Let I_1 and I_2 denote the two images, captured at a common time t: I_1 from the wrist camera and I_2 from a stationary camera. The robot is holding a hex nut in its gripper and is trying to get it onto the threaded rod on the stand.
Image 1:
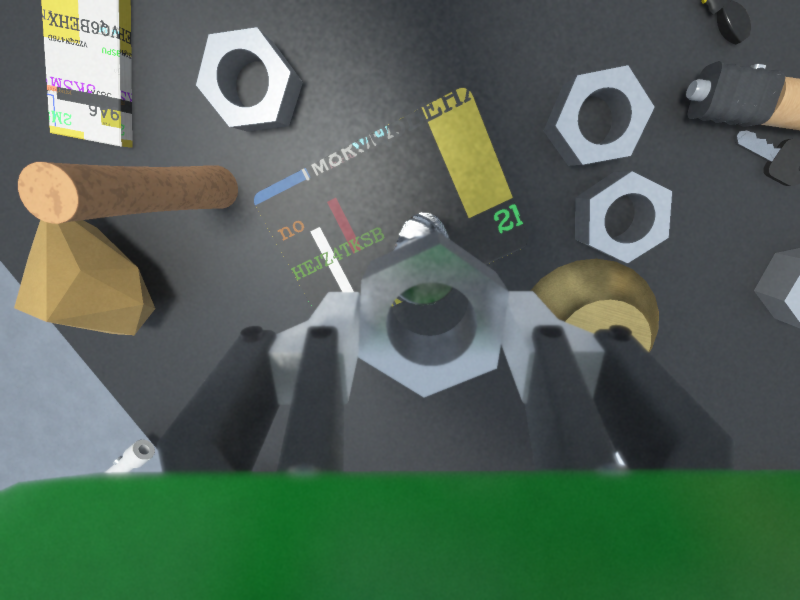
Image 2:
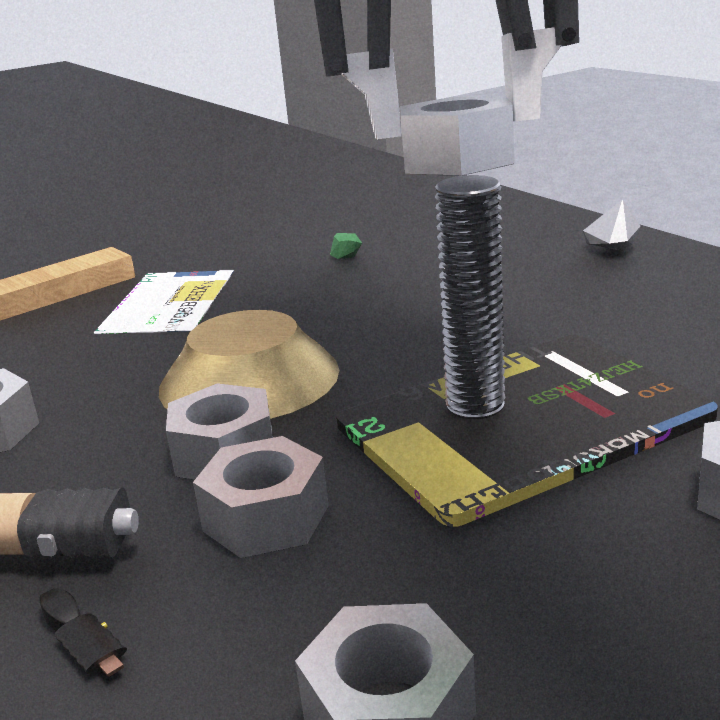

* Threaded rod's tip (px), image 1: [423, 271]
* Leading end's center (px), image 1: [429, 300]
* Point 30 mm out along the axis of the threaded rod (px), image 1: [422, 297]
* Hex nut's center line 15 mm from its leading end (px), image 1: [430, 318]
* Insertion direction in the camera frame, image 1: [0.03, -0.28, 0.96]
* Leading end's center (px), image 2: [457, 162]
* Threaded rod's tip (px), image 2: [467, 183]
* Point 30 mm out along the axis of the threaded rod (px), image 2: [464, 97]
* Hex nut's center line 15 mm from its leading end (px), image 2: [455, 120]
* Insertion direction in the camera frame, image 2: [0.09, 0.90, 0.44]
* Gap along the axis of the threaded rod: 0.56 cm
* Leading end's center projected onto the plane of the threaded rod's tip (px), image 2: [458, 178]
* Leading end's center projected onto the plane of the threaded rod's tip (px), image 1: [429, 295]

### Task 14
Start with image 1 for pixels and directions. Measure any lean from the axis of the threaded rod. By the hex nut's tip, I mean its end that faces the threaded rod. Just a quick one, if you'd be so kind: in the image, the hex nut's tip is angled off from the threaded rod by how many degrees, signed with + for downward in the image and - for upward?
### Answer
-3°

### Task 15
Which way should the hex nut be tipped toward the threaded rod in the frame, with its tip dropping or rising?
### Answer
dropping

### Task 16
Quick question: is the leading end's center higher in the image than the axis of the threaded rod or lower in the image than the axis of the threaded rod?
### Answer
Lower

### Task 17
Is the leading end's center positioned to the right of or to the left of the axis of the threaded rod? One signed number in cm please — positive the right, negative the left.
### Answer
+0.22

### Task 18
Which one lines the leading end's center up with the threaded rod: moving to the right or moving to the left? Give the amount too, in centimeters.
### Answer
0.22 cm left
